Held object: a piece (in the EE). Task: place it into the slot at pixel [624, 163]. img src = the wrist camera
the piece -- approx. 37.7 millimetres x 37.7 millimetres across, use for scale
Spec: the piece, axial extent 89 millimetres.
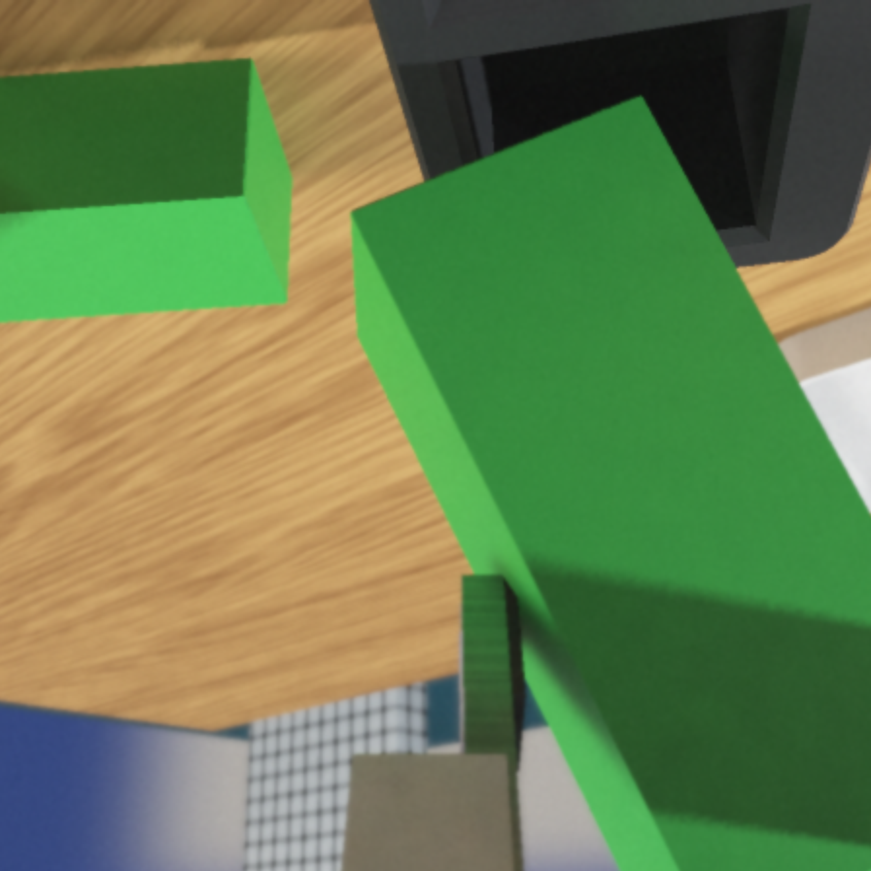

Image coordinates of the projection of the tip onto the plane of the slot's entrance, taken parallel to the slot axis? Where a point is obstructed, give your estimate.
(477, 152)
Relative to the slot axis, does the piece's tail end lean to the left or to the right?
right
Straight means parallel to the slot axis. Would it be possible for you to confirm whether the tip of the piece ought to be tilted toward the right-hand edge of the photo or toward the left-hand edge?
It ought to be tilted toward the right-hand edge.
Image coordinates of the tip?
(481, 227)
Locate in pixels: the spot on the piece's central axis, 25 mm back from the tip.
(566, 390)
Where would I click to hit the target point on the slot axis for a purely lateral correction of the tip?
(632, 236)
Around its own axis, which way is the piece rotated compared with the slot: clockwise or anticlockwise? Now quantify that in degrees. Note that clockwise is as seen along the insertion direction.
clockwise, 12°
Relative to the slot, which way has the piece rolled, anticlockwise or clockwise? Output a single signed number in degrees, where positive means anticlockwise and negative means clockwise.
-12
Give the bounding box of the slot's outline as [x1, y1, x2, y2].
[455, 19, 791, 268]
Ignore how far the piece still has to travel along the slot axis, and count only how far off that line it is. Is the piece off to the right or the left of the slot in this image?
The left
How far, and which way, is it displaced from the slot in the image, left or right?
20.1 mm left
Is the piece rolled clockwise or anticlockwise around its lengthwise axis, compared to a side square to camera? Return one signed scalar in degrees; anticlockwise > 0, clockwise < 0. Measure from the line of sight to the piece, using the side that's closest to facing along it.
-18
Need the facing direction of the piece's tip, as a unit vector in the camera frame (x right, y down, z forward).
[-0.44, -0.89, 0.12]
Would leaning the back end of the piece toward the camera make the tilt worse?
No
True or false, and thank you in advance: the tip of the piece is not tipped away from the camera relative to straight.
True
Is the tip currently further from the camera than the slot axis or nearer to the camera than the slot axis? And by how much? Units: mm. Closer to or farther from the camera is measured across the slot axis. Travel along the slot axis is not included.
nearer, 5.6 mm
